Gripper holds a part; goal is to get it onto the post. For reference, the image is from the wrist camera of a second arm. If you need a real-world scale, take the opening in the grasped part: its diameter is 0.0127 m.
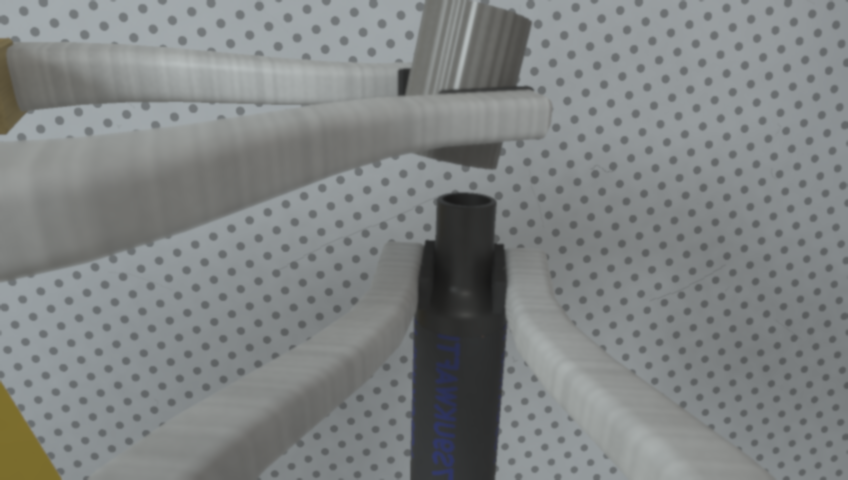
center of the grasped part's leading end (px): (445, 157)
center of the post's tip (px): (466, 199)
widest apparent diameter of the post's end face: 60 px
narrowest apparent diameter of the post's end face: 16 px
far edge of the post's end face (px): (466, 191)
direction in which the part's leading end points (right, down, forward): [-0.21, 0.95, 0.22]
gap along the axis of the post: 7.9 mm
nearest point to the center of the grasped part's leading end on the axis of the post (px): (468, 156)
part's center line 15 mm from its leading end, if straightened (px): (449, 68)
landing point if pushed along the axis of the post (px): (444, 200)

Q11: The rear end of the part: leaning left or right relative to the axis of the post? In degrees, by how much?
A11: 10 degrees right

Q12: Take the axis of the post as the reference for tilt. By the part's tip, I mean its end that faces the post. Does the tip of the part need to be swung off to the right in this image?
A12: Yes.

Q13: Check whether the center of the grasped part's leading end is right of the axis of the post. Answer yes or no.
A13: no

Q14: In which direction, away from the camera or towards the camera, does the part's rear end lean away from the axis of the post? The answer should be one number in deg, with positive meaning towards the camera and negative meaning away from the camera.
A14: -6

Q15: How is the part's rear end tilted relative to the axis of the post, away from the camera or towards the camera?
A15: away
